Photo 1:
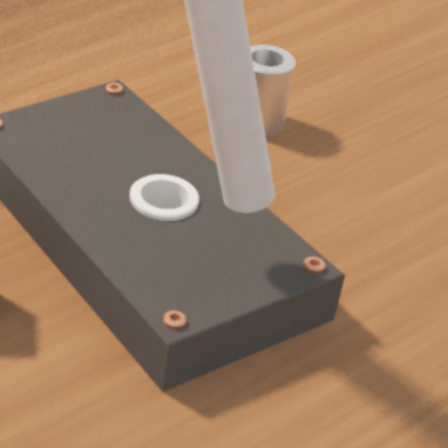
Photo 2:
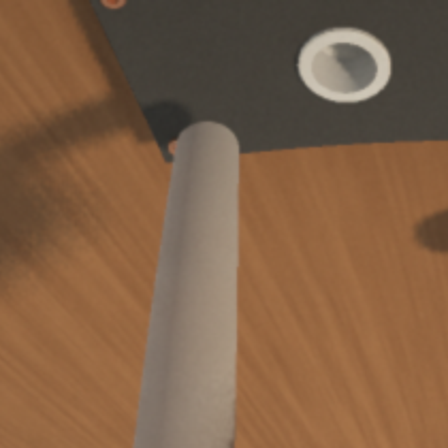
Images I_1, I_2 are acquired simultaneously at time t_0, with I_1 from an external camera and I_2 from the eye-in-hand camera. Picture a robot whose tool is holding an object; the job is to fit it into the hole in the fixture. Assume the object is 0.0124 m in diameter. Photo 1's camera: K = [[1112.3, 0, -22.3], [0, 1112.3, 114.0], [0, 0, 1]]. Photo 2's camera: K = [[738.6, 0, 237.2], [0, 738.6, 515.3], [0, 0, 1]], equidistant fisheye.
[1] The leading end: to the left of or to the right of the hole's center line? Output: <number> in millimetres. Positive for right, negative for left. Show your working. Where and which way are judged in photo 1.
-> Leading end at [249, 196], hole at [164, 194]
Gap along the axis ≈ 16.8 mm
Pushed straight in, it lands at [240, 248]
Its miss has a component of 82.4 px right
Scale that way ≈ 3.88 px/mm
Offset = 82.4 / 3.88 = 21.2 mm
Final answer: 21.2
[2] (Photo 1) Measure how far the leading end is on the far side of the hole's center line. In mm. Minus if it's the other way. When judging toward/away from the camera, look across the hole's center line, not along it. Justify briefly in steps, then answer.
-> Photo 1: leading end at [249, 196], hole at [164, 194]
Photo 2: leading end at [207, 149], hole at [344, 68]
Let g be the gap along the axis, d the offset away from photo 1's camera, and s the offset to the right in photo 1
s ≈ 21.2 mm
In photo 1 it looks 2.1 mm out along the axis: 0.79 g + 0.61 d - 0.03 s = 2.1
In photo 2 it looks -26.2 mm across the axis (right is positive): 0.85 d - 0.53 s = -26.2
Solving: g = 17.1 mm, d = -17.6 mm
Final answer: -17.6
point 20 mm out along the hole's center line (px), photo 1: [172, 133]
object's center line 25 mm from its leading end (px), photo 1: [234, 113]
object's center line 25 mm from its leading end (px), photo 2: [201, 215]
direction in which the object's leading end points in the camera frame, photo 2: [0.01, -0.83, 0.56]
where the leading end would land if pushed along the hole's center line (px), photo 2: [217, 98]
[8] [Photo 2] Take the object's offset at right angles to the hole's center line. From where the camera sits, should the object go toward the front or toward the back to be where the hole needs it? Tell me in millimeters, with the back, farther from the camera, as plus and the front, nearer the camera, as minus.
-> -12.1 mm
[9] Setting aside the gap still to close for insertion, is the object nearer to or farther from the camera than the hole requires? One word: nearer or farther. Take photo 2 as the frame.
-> farther
